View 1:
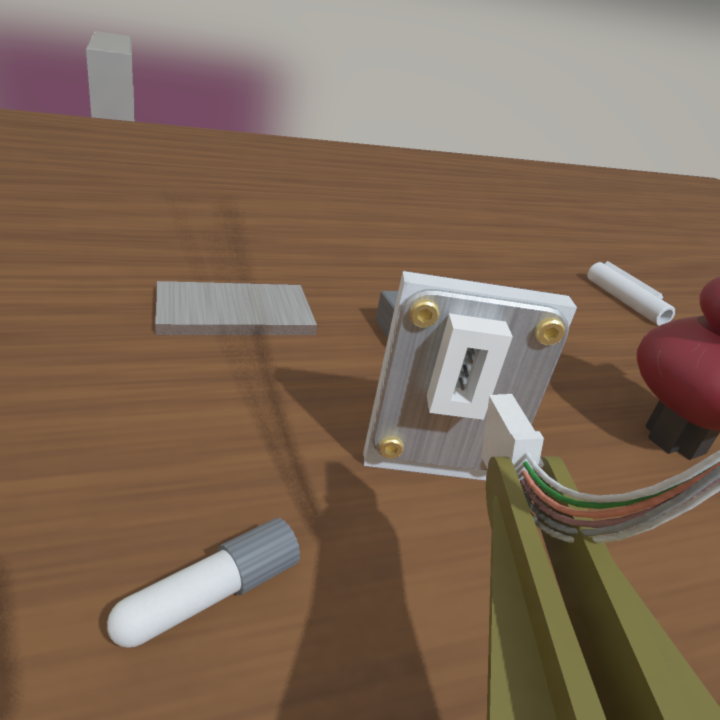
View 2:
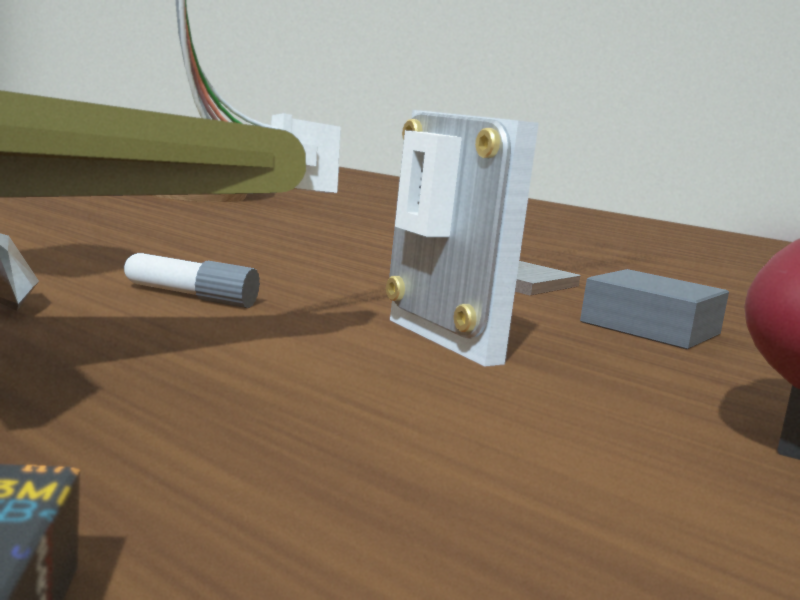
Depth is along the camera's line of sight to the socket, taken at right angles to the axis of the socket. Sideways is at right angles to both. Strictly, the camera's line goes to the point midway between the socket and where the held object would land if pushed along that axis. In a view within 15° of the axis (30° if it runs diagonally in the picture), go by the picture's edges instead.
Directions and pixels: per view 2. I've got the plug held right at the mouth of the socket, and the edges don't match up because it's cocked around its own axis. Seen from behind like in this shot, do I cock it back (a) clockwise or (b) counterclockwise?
a
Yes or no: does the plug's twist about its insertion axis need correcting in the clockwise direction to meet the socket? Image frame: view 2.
Yes
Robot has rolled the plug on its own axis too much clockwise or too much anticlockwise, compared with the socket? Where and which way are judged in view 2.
anticlockwise
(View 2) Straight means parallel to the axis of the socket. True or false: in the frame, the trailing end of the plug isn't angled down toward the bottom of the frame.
True
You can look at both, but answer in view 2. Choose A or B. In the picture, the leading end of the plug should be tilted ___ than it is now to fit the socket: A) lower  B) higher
B
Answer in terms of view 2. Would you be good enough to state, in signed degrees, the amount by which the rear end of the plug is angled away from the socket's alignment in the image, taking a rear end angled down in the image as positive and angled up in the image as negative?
-3.4°
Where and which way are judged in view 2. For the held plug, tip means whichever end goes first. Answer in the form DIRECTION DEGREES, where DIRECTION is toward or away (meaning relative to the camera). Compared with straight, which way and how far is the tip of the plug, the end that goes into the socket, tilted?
away 5.5
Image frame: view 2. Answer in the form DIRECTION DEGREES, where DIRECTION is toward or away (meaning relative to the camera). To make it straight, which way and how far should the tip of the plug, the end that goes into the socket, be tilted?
toward 5.5
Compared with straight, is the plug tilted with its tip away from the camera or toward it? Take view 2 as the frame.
It's tilted with its tip away from the camera.
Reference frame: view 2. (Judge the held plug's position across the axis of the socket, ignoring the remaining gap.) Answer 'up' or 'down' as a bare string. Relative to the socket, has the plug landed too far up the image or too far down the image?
up
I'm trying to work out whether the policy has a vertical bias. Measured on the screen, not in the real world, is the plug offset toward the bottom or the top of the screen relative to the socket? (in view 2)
Top
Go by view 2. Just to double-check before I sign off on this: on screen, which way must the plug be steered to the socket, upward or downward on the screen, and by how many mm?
Downward, 4.2 mm
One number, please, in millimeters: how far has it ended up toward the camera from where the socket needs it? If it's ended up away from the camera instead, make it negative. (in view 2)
+0.7 mm
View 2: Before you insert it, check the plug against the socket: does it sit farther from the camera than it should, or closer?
Closer
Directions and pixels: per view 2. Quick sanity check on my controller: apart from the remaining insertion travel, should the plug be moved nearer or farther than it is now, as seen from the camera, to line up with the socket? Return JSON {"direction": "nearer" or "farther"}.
{"direction": "farther"}
